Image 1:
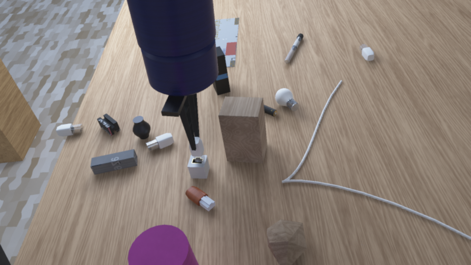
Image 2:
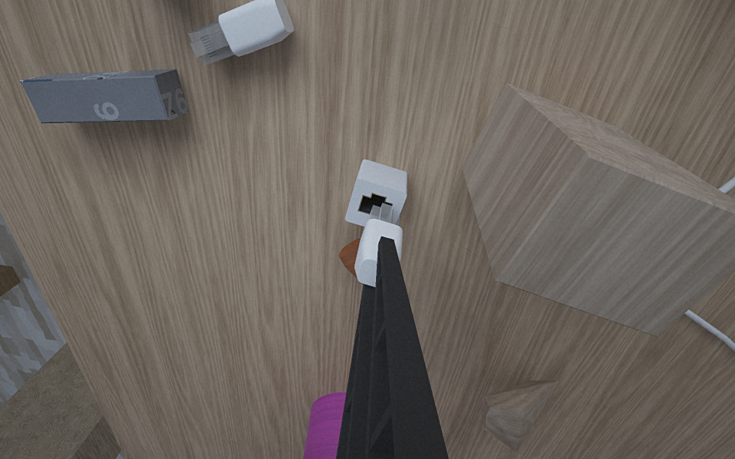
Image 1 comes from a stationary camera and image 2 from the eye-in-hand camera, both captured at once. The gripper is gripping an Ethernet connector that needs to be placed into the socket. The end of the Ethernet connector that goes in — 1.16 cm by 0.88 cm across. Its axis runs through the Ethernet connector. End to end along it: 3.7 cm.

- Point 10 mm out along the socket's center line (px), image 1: (195, 155)
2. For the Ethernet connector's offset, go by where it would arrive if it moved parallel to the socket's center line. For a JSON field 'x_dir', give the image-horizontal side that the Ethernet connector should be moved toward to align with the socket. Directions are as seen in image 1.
left
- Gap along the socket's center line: 2.4 mm
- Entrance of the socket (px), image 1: (197, 160)
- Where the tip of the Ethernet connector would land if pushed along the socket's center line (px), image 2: (384, 212)
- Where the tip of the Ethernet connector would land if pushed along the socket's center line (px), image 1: (200, 161)
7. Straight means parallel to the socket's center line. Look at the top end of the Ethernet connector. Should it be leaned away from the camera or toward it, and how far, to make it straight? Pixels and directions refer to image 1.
Away from the camera, 3 degrees
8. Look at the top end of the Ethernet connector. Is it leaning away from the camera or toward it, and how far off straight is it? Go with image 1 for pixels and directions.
Toward the camera, 3 degrees
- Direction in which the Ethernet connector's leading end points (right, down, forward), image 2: [0.11, -0.57, 0.81]
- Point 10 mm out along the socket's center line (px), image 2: (372, 219)
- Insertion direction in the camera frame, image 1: [0.11, 0.73, 0.67]
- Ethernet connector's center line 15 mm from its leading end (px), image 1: (198, 152)
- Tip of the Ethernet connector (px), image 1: (200, 160)
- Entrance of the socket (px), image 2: (375, 207)
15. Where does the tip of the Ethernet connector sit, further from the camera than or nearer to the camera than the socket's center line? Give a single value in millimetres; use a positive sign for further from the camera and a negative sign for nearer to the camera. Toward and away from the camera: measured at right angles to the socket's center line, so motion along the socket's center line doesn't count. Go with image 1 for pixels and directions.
-2.6
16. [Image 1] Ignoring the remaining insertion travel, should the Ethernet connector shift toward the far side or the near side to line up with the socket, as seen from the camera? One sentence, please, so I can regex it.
It should shift toward the far side.
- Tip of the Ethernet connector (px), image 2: (384, 215)
